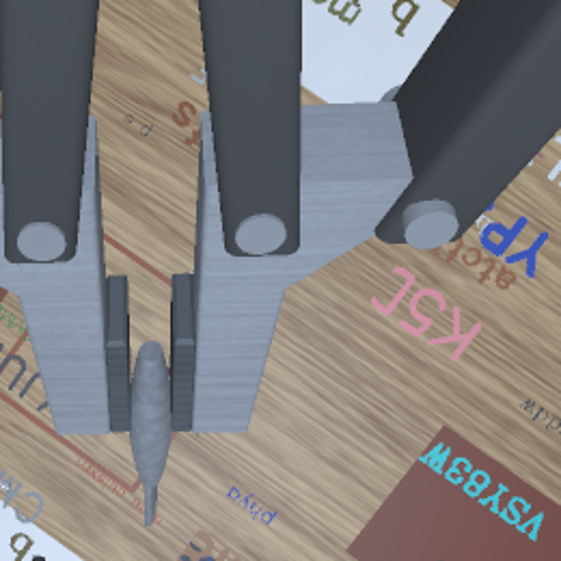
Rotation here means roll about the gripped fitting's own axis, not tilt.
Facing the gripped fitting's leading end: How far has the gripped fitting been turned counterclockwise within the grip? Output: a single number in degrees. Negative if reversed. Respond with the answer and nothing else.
14
